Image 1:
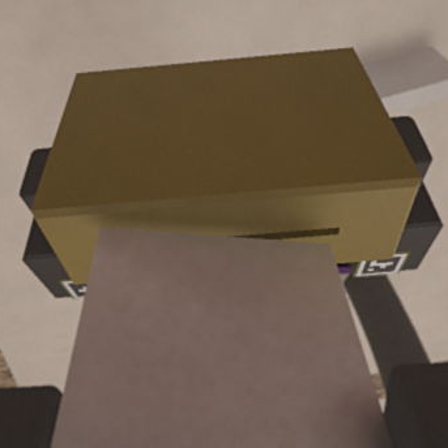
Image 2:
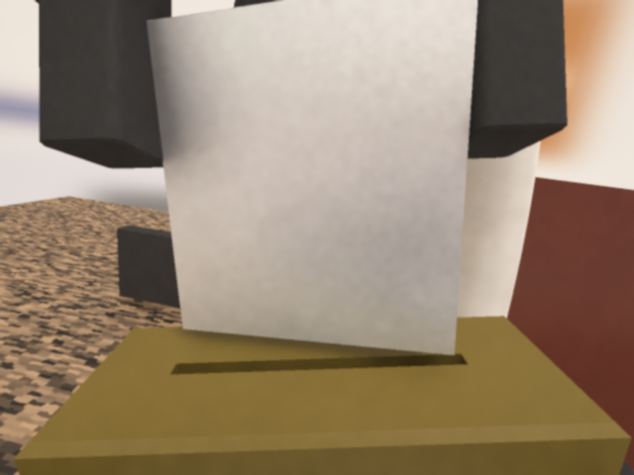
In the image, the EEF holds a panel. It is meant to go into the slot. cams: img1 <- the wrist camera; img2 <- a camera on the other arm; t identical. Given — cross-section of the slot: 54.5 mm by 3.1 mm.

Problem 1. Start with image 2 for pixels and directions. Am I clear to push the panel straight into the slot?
Not yet. Tilt the panel's tail end 5 degrees toward the camera, pivoting on its leading end. Twist it 14 degrees counterclockwise, as seen from its tail end. Shift the panel 2.1 mm right and 4.6 mm toward the camera. Then guide it straight in.
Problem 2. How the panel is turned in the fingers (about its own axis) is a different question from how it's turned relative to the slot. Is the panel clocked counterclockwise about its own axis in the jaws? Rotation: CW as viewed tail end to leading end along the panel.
no
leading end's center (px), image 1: [217, 239]
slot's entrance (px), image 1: [227, 240]
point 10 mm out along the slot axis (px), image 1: [230, 277]
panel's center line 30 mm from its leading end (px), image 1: [225, 371]
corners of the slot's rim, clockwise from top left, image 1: [115, 245], [339, 227], [338, 234], [118, 252]
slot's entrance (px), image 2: [319, 363]
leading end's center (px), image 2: [307, 338]
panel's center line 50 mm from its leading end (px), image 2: [297, 63]
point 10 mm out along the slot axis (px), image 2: [317, 316]
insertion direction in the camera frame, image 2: [0.03, 0.95, 0.30]
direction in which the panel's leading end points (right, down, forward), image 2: [0.03, 0.98, 0.21]
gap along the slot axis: 2.5 mm
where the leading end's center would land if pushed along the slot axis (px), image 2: [307, 349]
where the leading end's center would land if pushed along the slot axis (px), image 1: [217, 230]
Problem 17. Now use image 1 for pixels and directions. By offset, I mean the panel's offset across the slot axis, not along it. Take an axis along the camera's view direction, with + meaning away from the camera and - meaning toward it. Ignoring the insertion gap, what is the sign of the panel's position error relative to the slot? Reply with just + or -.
-
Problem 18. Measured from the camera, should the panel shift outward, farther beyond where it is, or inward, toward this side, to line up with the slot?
Outward
